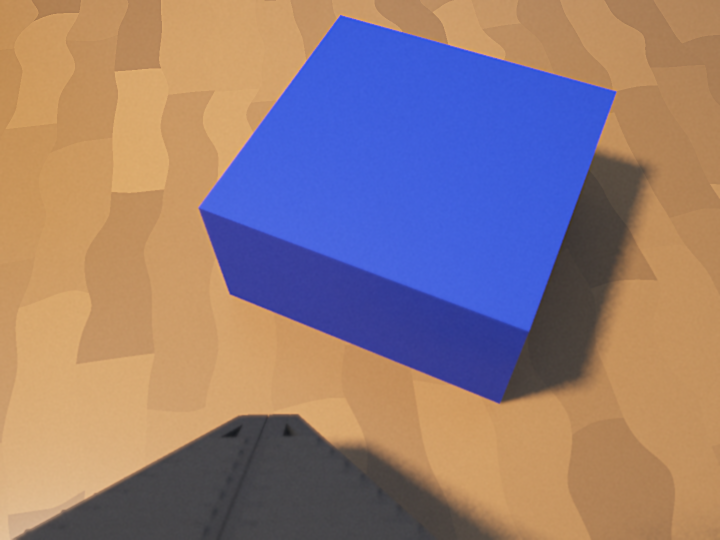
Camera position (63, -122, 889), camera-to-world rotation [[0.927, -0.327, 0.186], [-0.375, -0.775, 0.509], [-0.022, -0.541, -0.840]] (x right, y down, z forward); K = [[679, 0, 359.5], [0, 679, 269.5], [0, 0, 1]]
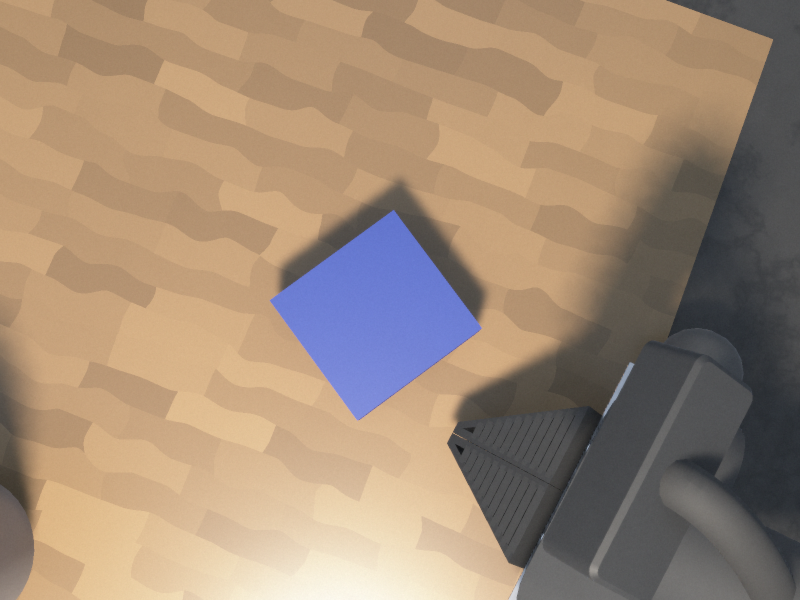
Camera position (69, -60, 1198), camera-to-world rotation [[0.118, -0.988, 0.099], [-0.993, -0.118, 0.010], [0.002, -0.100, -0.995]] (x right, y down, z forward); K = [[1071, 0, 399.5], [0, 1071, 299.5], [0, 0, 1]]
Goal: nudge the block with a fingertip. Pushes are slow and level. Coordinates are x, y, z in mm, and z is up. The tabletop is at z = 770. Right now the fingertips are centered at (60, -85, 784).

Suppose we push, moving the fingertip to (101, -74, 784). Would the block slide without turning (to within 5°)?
No

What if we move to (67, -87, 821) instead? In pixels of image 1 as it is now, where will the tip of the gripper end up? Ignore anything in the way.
(293, 341)
